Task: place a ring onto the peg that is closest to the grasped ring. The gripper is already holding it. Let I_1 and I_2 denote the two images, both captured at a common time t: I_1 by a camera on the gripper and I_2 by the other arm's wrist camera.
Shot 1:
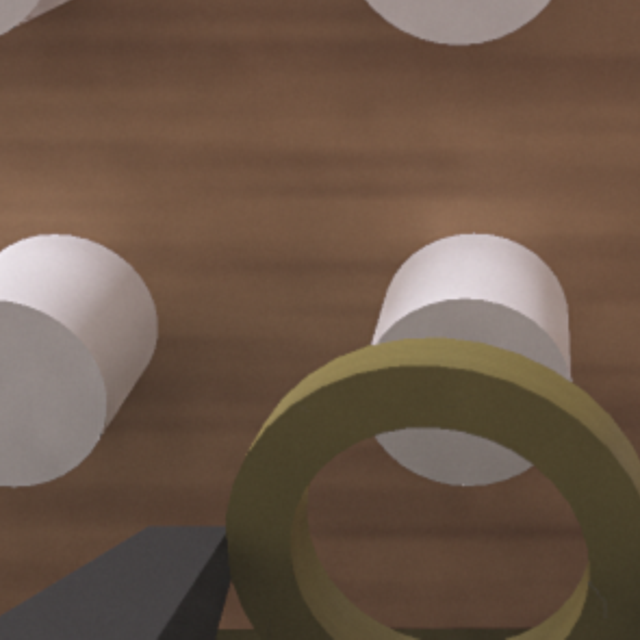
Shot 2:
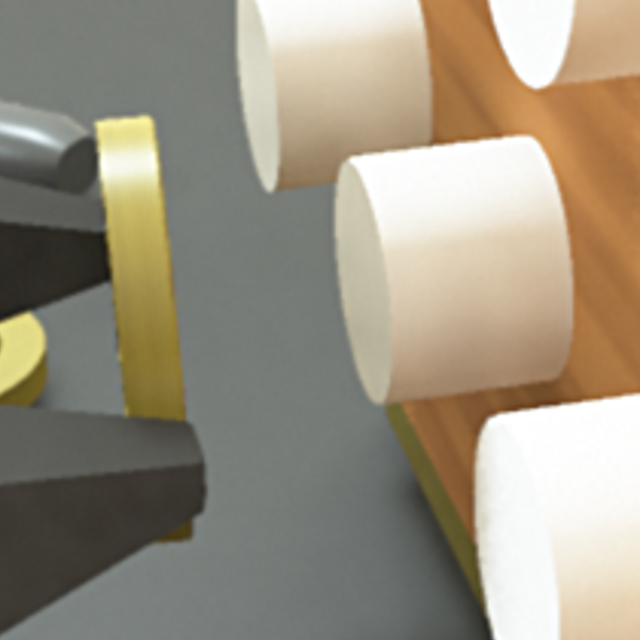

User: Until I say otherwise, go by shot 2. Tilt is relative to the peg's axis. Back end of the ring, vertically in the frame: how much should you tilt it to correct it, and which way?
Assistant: 2°, down
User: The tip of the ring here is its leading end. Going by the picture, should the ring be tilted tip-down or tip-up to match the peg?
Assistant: tip-up
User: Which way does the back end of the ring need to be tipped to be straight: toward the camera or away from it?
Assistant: The back end needs to be tipped toward the camera.
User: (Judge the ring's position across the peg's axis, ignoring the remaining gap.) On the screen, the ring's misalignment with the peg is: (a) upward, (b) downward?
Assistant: (b) downward
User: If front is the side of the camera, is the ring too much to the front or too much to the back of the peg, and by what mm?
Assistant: Too much to the back, 2 mm.
